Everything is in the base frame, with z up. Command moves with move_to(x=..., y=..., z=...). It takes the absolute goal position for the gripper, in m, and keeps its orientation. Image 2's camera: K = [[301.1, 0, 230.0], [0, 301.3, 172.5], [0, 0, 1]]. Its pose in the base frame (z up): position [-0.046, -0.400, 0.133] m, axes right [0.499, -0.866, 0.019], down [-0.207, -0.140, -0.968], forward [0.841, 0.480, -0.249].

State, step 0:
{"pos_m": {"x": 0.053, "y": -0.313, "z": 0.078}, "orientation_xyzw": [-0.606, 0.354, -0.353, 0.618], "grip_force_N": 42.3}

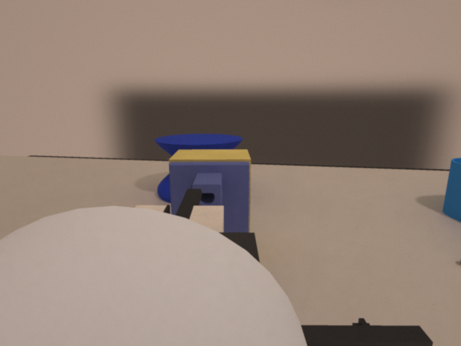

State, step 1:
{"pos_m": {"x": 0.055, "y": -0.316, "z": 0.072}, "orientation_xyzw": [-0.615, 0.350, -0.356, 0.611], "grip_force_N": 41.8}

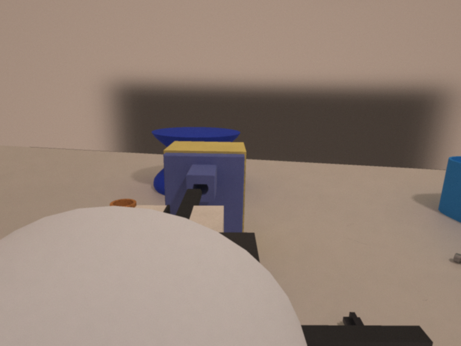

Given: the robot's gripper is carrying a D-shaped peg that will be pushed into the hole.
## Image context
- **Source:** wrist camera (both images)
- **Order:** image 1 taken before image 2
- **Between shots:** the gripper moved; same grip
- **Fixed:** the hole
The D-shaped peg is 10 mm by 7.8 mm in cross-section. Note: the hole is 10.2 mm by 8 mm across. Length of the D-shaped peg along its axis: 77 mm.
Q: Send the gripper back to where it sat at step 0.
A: move_to(x=0.053, y=-0.313, z=0.078)
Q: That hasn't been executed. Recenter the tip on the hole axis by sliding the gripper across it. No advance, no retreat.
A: move_to(x=0.057, y=-0.319, z=0.072)
